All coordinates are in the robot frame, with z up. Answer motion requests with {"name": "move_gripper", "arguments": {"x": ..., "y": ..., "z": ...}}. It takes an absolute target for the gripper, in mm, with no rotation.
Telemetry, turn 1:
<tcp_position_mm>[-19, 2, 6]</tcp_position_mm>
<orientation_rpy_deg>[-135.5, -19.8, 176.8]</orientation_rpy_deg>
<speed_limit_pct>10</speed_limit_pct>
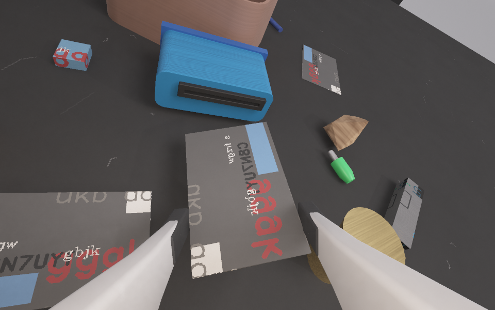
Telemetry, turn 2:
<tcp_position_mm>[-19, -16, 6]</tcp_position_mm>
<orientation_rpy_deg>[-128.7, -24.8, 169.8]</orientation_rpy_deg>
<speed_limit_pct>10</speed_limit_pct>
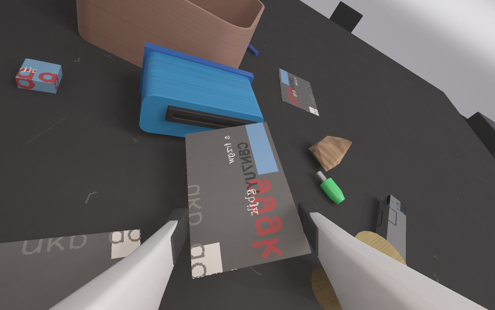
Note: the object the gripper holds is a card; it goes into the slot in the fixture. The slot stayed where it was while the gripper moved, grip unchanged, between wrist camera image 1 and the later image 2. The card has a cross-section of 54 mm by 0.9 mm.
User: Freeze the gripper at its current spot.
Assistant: {"name": "move_gripper", "arguments": {"x": -19, "y": -16, "z": 6}}
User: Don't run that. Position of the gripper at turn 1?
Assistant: [-19, 2, 6]
